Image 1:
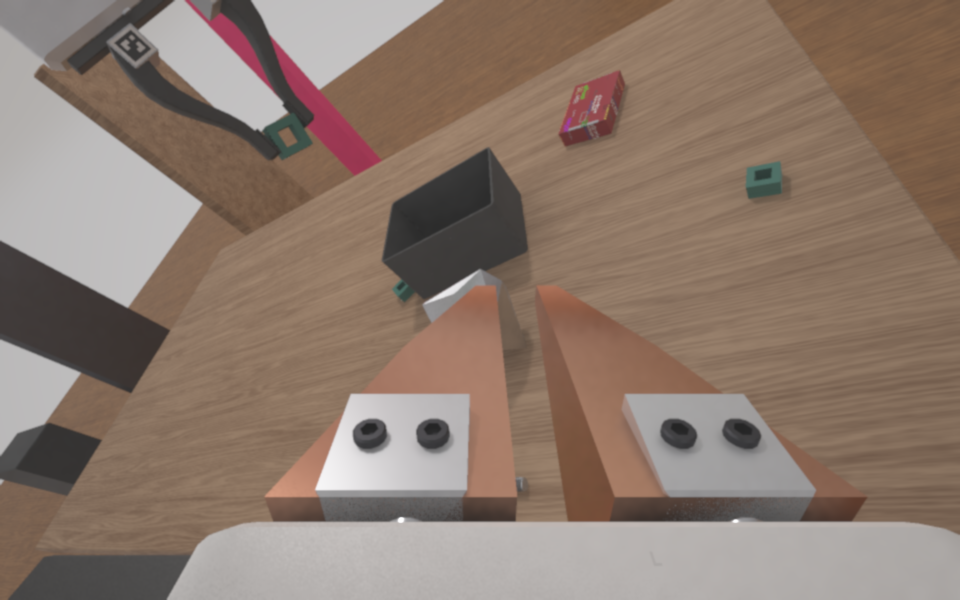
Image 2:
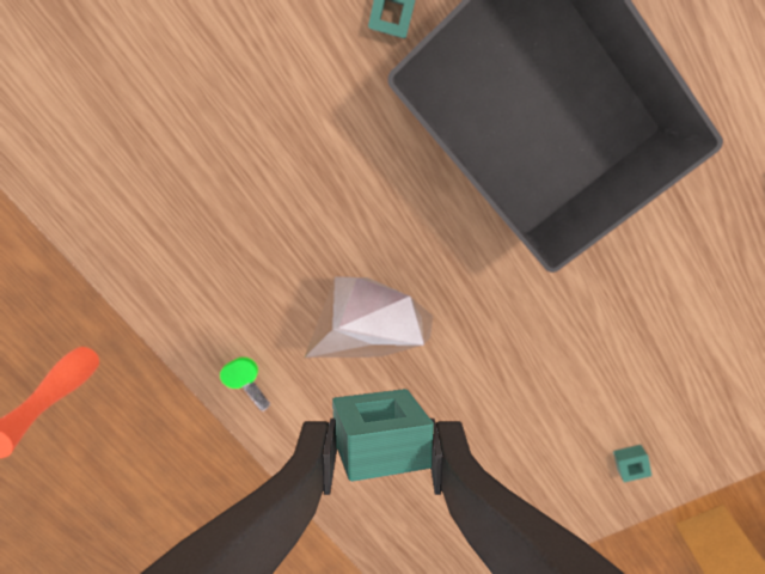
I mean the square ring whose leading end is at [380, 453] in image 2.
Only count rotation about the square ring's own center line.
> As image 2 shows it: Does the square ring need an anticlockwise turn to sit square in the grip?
no
